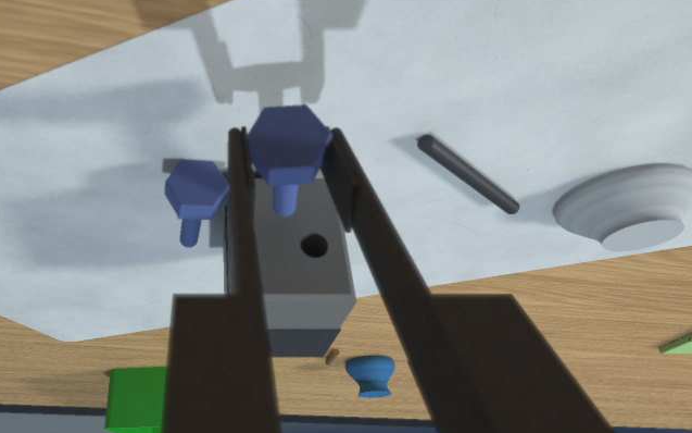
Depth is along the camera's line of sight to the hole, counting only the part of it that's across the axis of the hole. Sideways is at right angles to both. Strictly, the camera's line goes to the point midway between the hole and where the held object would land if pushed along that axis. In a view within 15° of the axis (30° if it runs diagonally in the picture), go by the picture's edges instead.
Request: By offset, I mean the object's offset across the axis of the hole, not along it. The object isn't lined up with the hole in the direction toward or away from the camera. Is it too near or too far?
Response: Too far
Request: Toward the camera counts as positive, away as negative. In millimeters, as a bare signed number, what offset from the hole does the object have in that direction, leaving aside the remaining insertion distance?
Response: -7
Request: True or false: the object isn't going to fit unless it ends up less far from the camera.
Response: True
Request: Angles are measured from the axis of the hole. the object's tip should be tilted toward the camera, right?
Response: yes
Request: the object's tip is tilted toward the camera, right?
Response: no
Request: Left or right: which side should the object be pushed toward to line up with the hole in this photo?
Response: right
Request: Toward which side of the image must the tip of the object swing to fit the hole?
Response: Left
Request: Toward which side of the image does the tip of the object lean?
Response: Right
